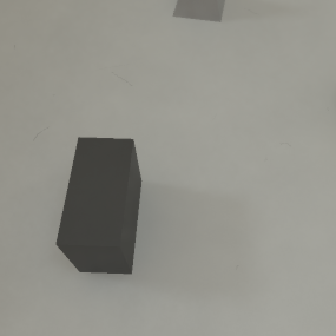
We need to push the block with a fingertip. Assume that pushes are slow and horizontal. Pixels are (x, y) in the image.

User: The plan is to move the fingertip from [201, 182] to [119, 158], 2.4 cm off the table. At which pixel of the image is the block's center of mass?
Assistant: [105, 207]

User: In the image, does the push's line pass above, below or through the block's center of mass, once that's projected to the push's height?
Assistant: Above it

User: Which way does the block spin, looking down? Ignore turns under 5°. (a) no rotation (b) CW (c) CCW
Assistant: c
